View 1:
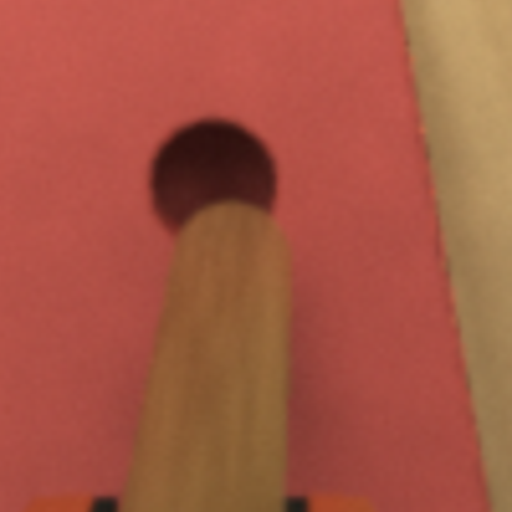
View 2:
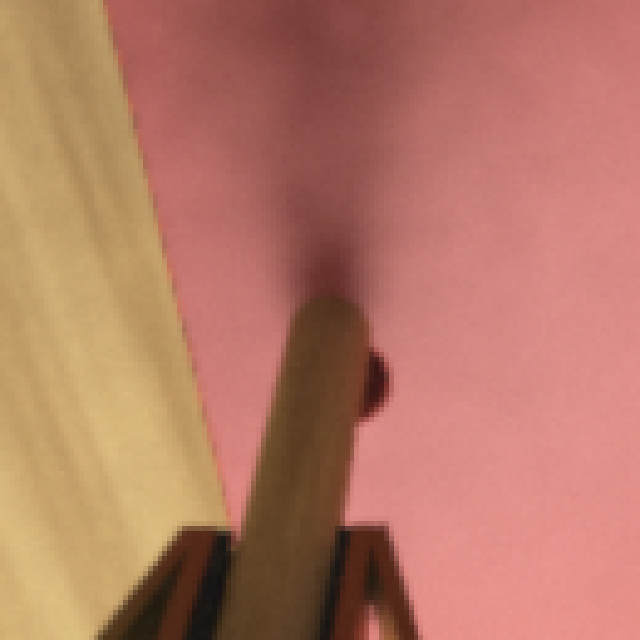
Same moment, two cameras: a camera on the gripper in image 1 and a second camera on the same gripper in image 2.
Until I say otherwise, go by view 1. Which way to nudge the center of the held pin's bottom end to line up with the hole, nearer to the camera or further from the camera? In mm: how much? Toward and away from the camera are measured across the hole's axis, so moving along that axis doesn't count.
4.5 mm nearer
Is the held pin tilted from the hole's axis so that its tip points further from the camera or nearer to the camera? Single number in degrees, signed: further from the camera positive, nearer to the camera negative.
0
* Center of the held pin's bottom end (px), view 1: (231, 263)
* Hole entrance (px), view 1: (212, 185)
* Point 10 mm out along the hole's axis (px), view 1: (204, 232)
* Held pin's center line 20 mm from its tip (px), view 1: (218, 375)
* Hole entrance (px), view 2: (344, 382)
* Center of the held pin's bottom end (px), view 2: (330, 334)
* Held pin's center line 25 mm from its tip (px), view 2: (305, 459)
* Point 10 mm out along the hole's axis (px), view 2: (337, 430)
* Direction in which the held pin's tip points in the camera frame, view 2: [-0.02, -0.27, 0.96]
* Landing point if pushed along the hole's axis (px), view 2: (330, 333)
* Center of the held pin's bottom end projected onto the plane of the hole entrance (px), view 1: (231, 262)
